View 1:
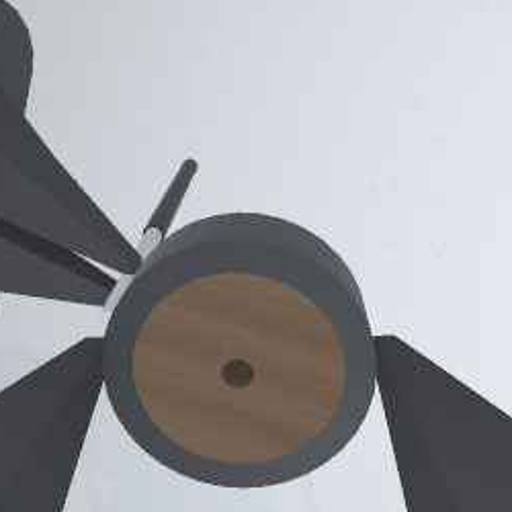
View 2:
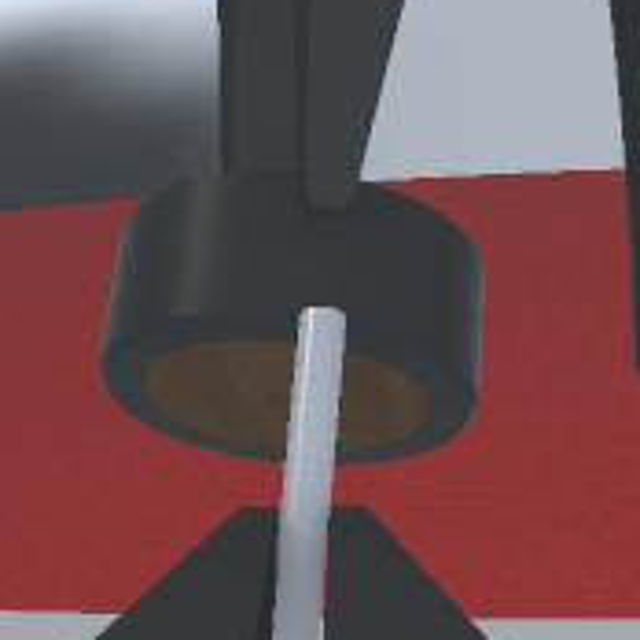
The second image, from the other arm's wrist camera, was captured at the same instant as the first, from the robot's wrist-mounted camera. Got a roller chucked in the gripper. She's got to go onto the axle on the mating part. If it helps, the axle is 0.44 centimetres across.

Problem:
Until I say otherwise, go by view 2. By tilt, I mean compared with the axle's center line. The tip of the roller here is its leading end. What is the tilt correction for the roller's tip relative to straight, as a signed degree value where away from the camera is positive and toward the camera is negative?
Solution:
-2.1°
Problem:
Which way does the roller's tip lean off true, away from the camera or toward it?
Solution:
Away
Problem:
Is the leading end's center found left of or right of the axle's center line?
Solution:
Left
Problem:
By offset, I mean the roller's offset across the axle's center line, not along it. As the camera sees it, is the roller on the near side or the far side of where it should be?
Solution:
the far side
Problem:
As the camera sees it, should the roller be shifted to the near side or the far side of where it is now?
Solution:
the near side
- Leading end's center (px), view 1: x=244, y=330
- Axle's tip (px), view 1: x=108, y=322
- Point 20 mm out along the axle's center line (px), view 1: x=84, y=371
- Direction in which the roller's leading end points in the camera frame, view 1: [0.04, -0.38, 0.92]
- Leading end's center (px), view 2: x=286, y=402
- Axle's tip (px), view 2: x=323, y=317
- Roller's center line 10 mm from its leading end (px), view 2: x=294, y=323
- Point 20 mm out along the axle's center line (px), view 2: x=338, y=147
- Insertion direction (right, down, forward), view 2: [-0.08, 0.93, -0.35]
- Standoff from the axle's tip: 1.6 mm
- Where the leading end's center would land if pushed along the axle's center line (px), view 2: x=285, y=415
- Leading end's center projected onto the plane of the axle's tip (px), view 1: x=244, y=327
